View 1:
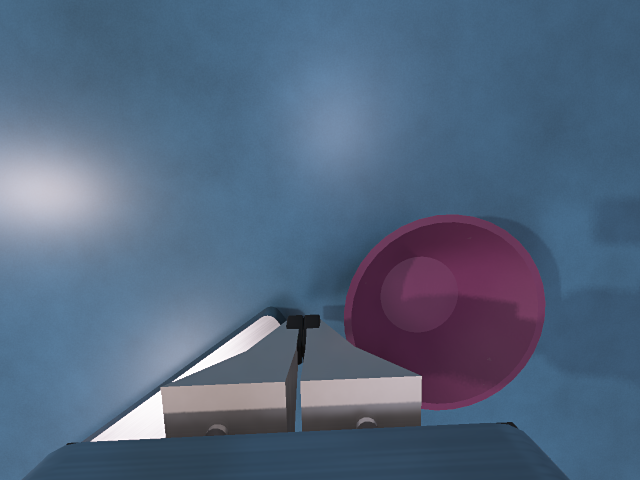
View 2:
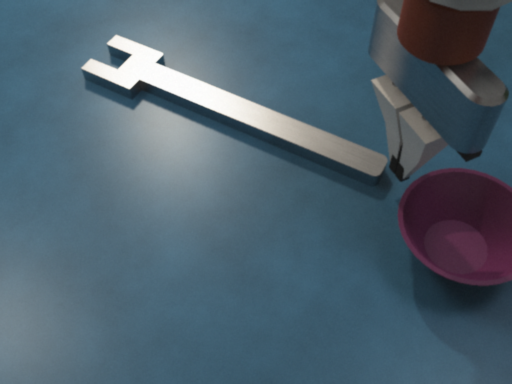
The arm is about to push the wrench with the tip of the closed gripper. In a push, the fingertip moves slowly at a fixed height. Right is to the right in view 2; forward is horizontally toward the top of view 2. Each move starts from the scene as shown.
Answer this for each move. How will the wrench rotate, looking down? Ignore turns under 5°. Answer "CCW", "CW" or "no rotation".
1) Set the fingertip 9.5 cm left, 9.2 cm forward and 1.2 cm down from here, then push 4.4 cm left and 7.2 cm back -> CW
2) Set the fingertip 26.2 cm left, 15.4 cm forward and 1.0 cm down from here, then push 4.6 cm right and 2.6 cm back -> no rotation
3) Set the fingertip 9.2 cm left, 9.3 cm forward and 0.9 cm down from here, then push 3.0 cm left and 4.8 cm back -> CW
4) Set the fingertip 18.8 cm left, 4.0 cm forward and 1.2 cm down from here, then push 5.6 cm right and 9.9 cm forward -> CW
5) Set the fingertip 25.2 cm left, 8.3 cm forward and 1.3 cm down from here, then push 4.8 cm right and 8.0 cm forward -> CW
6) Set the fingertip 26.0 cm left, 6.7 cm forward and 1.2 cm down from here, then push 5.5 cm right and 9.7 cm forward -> CW
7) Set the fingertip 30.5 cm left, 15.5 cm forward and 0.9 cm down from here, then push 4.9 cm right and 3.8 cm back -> no rotation
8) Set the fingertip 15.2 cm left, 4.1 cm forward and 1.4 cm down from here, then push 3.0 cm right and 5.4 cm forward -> CCW
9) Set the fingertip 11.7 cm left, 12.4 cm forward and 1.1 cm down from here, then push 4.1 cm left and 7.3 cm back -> CW
